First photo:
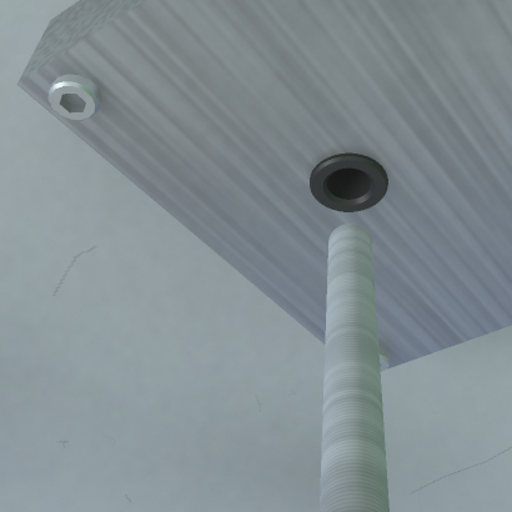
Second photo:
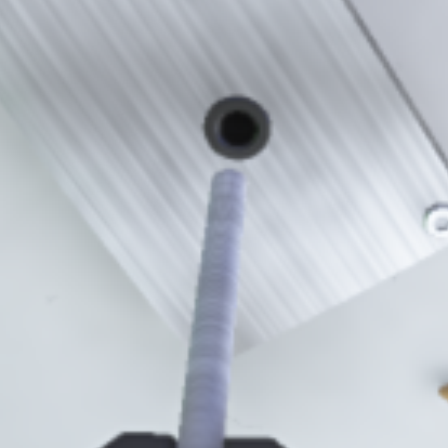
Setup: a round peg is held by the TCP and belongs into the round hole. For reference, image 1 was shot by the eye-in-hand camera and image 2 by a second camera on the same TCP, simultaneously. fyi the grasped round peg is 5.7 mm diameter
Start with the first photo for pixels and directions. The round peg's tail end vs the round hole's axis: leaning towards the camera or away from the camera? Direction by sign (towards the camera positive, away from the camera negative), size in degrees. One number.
+18

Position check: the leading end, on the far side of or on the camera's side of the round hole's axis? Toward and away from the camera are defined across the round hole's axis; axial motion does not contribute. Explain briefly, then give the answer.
The first photo: leading end at [350, 241], round hole at [348, 187]
The second photo: leading end at [229, 180], round hole at [237, 130]
Let g be the gap along the axis, d the offset away from the first photo's camera, and s the offset to the right in the first photo
s ≈ 0.1 mm
In the first photo it looks 7.2 mm out along the axis: 0.7 g + 0.71 d = 7.2
In the second photo it looks 8.2 mm out along the axis: 0.36 g - 0.91 d + 0.2 s = 8.2
Solving: g = 13.8 mm, d = -3.5 mm
Final answer: camera's side
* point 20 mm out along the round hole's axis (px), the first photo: [349, 295]
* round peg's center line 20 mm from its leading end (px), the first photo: [351, 336]
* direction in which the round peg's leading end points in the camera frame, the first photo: [-0.01, -0.43, 0.90]
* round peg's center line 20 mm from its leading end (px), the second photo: [219, 272]
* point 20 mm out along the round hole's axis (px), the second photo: [226, 175]
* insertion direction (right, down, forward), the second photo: [0.00, -0.31, 0.95]
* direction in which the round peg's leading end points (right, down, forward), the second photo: [0.01, -0.58, 0.81]
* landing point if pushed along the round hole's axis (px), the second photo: [236, 149]
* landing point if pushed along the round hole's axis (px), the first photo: [349, 169]

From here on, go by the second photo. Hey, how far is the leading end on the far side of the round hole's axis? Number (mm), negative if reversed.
+3.5
